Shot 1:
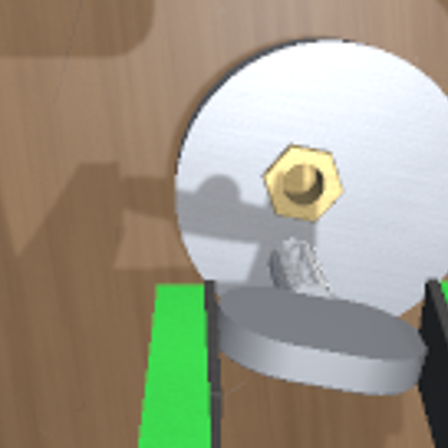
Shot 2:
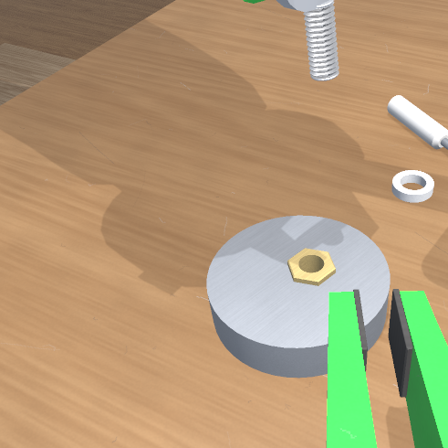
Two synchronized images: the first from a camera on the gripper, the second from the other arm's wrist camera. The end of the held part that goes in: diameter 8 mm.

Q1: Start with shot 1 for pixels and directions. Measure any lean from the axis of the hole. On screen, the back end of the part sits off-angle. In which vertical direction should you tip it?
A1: Up
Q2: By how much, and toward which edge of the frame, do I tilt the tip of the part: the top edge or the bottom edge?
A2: 5.5° toward the bottom edge
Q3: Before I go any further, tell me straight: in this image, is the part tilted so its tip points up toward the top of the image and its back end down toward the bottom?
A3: Yes
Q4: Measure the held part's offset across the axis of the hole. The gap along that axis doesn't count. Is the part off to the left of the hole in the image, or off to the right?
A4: It's off to the left.
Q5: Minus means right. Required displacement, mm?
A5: -8.7 mm
